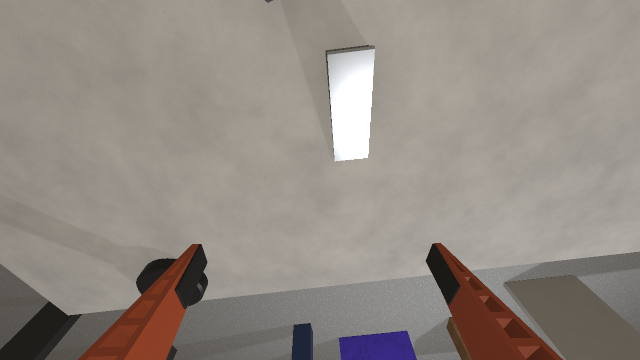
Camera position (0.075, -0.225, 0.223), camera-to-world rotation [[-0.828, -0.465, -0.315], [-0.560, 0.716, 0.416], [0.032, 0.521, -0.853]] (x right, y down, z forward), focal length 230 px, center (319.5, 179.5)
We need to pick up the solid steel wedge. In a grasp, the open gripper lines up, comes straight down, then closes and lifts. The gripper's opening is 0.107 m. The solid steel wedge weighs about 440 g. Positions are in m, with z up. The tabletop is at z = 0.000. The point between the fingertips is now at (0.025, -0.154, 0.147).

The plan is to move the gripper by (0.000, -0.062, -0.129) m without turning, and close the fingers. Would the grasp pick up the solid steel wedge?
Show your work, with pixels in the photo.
Open fingertips: (291, 87) and (417, 90)
Their height above the table: 0.018 m
Way in: clear.
The fingers overlap it by 0.005 m from their tips.
Width at the pads: 0.037 m
Once gripped, the pads press on it about 5° from head-on.
Weight: about 440 g
Center of mass: (349, 96), 0.008 m horizontally from the middle of where it's gripped
The pads can hold that.
Answer: Yes.

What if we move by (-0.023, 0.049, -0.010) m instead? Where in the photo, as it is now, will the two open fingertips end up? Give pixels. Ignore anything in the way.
(219, 300) and (388, 297)

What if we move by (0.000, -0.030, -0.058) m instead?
(257, 152) and (424, 154)

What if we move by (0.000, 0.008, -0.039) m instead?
(225, 211) and (393, 211)

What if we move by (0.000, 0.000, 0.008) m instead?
(198, 267) and (435, 265)
